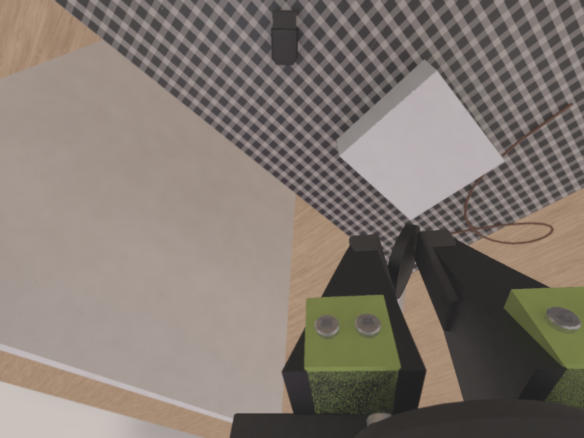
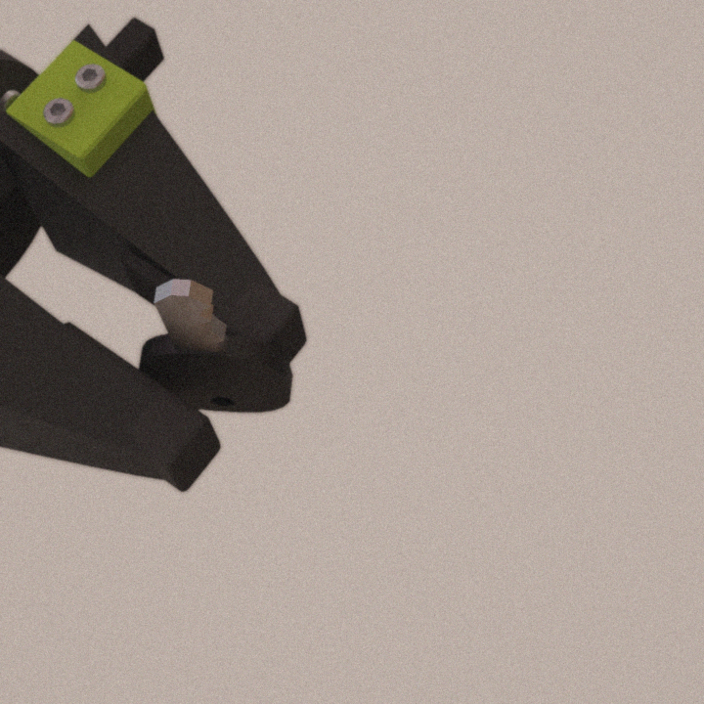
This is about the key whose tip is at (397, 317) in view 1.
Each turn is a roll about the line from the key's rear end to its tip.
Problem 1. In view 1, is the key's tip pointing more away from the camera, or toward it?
away
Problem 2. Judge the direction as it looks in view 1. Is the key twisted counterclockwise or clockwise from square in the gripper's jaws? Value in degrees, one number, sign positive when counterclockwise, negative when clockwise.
-31
